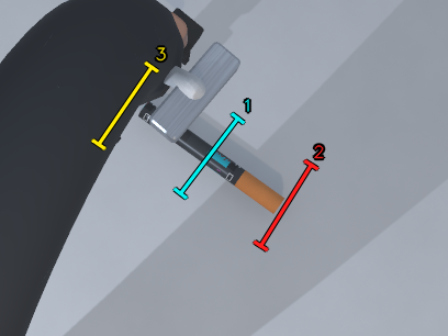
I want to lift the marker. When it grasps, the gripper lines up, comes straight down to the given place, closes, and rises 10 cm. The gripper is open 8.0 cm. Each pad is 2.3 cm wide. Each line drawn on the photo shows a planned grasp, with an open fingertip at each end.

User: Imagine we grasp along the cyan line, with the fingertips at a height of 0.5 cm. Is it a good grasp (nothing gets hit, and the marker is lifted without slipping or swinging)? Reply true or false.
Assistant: true
